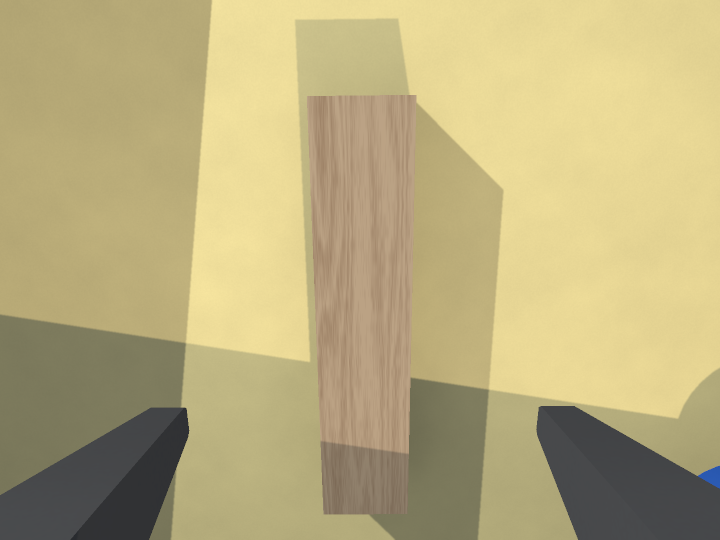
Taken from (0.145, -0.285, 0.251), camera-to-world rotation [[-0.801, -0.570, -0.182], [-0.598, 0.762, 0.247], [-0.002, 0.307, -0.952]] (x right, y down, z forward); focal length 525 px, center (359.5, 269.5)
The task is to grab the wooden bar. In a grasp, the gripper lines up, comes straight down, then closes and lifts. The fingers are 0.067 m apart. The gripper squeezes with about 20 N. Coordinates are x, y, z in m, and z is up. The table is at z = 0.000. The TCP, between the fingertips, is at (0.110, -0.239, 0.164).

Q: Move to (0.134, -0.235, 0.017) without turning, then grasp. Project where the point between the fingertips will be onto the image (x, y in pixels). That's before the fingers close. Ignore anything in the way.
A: (315, 209)

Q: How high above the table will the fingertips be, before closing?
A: 0.017 m

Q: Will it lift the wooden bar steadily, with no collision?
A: No
